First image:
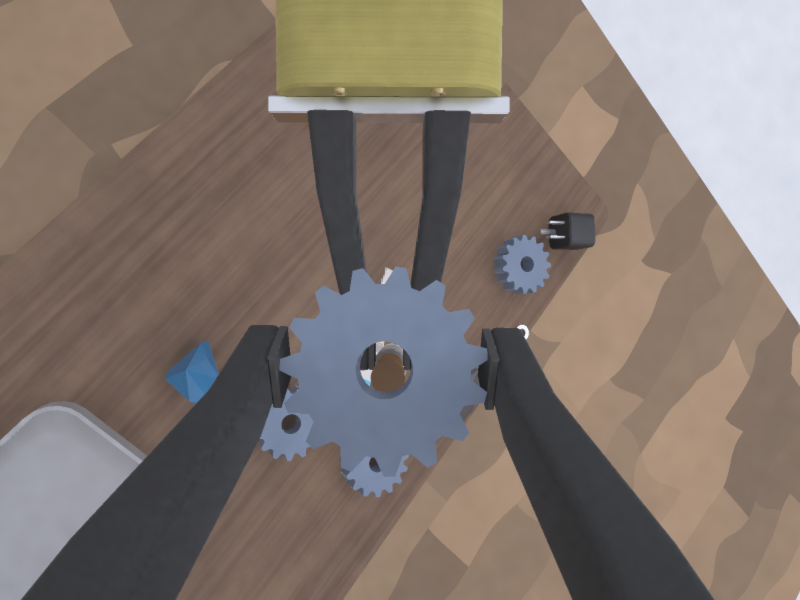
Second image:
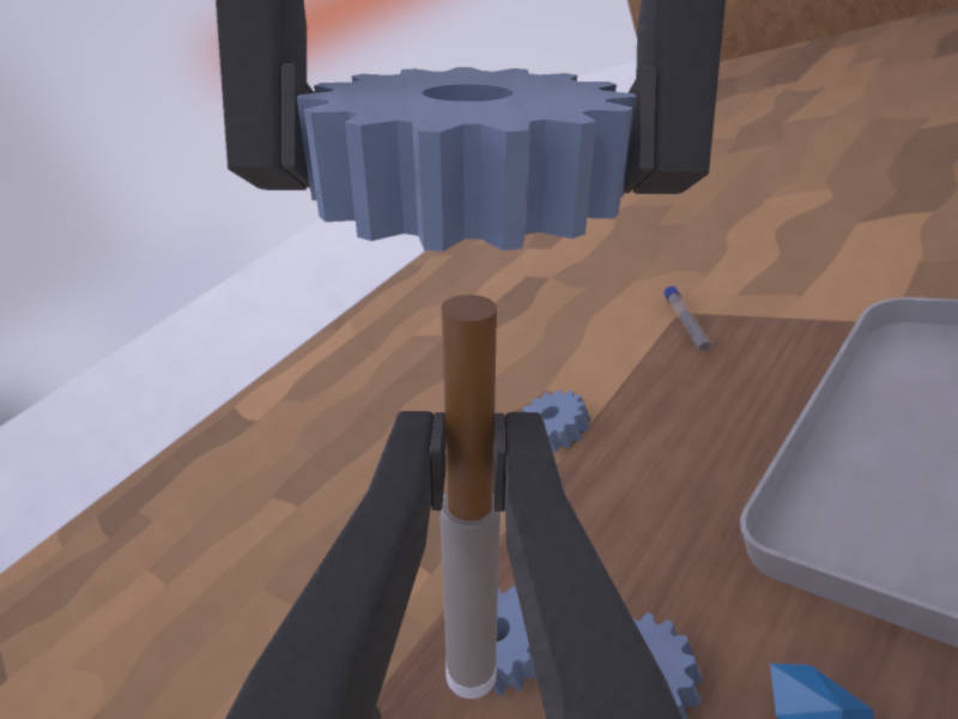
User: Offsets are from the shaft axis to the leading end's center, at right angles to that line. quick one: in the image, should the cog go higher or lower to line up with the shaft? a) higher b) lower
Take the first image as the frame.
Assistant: b
